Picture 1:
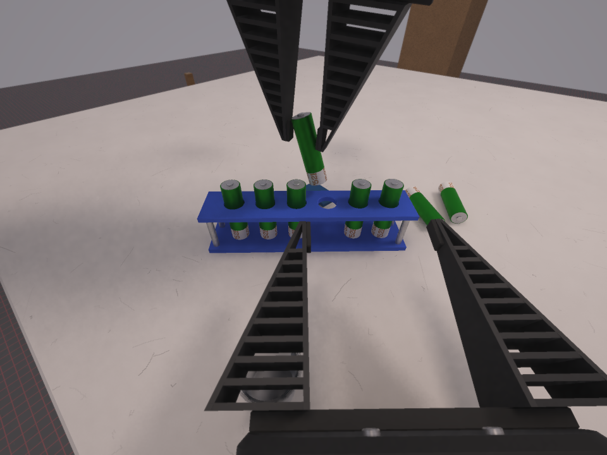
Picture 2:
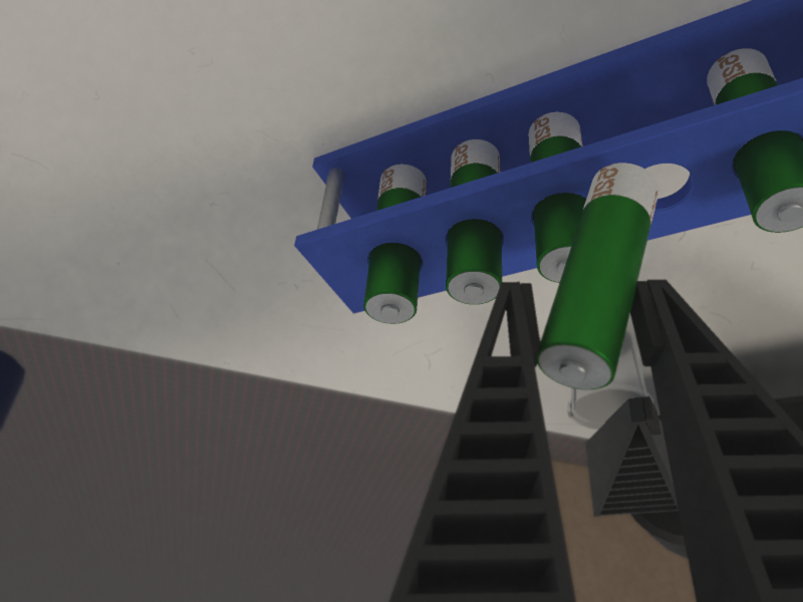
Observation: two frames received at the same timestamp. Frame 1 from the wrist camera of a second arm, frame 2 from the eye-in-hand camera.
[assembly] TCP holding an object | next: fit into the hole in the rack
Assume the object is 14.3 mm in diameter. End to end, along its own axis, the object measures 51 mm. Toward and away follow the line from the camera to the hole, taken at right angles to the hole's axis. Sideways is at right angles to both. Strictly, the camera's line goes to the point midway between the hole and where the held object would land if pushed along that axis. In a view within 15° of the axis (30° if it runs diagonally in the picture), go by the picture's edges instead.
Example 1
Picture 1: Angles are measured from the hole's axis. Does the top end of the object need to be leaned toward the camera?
Yes
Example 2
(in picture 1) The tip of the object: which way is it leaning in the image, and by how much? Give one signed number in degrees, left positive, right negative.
-16.5°
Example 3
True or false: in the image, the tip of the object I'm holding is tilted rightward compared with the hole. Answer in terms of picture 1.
True
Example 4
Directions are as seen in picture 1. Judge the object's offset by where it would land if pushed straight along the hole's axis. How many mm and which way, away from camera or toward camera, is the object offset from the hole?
13 mm away from the camera.
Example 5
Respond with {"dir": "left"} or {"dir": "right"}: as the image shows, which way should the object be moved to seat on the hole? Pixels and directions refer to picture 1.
{"dir": "right"}
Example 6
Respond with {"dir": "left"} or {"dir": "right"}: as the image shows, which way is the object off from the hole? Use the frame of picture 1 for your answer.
{"dir": "left"}
